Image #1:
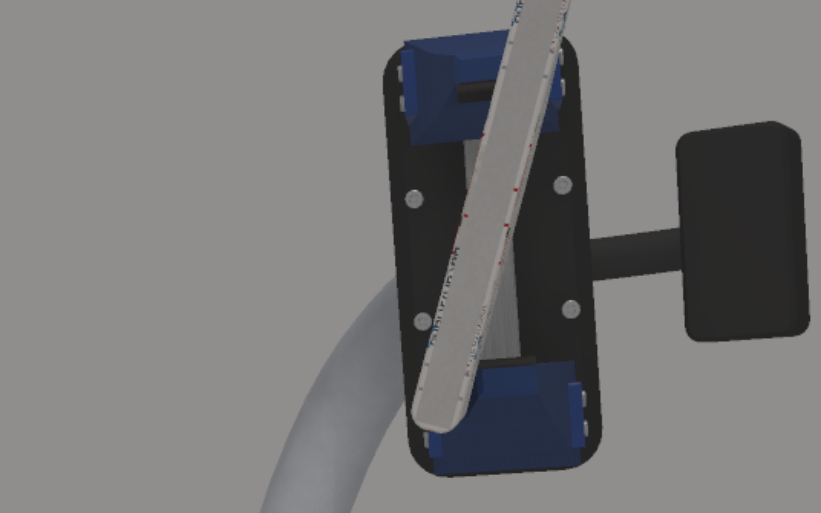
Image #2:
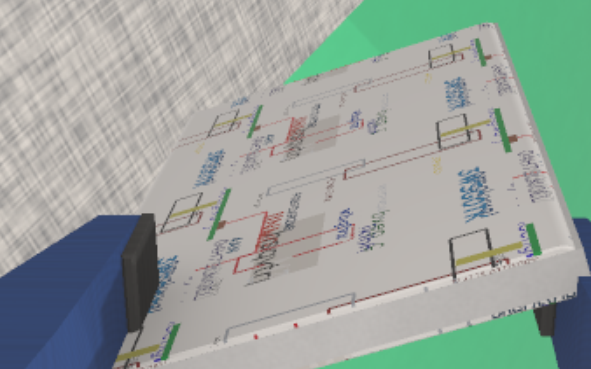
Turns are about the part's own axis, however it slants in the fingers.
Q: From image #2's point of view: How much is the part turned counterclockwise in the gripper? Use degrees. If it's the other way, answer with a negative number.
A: 18
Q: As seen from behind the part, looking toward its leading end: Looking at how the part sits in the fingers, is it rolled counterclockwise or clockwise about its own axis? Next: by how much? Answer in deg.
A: 18 degrees counterclockwise
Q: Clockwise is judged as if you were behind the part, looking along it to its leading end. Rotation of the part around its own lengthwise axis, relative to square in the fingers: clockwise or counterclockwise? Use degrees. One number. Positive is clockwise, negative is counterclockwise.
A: -18
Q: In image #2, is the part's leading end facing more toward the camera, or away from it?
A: Away
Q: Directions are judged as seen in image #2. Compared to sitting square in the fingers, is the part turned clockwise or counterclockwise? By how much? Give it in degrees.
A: 18 degrees counterclockwise
